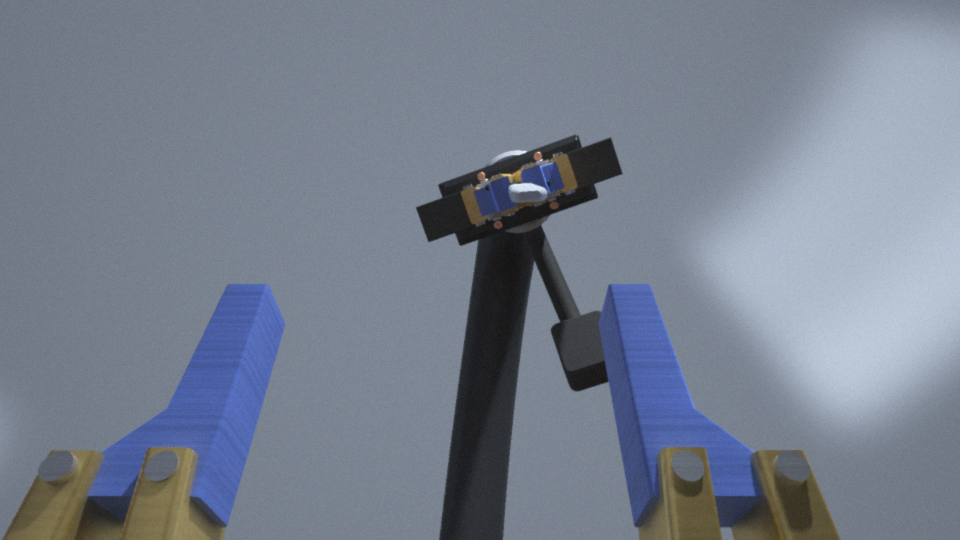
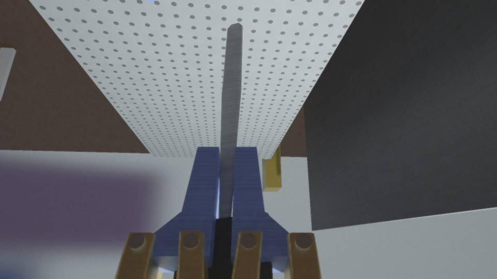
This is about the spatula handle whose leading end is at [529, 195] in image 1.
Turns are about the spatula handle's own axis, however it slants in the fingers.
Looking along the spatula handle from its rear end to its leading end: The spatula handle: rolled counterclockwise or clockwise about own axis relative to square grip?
counterclockwise
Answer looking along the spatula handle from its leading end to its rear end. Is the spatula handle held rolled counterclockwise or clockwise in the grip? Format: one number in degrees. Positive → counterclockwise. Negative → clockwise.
-16
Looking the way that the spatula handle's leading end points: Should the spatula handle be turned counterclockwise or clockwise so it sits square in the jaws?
clockwise
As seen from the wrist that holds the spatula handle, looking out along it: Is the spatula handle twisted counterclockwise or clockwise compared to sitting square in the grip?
counterclockwise
